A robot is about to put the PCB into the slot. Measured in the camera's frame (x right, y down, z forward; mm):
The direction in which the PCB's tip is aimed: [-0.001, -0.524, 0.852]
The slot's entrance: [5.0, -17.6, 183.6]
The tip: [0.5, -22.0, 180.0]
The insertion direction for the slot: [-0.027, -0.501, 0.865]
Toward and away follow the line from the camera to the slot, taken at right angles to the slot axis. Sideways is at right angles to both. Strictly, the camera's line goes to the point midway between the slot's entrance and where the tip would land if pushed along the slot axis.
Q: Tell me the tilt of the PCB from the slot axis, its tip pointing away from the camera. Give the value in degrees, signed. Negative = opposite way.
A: -1
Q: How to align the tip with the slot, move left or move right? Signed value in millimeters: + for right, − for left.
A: +4.0
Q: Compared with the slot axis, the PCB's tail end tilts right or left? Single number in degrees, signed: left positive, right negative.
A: +2
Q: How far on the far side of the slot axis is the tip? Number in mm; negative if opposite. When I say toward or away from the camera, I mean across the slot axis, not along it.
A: -6.0
